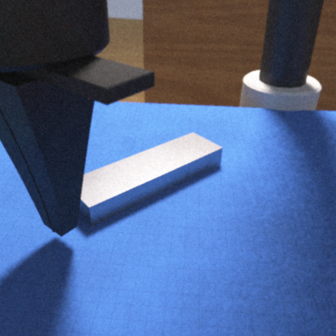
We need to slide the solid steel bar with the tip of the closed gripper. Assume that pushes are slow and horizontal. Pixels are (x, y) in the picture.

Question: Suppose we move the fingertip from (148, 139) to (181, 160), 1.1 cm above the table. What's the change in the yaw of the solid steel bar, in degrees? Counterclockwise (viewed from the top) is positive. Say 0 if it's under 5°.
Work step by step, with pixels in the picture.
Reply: In the picture, it goes mostly right.
The center of mass is at (150, 172).
The push's line passes above the center of mass.
Pushing right, above the center of mass, turns it clockwise.
Answer: -28
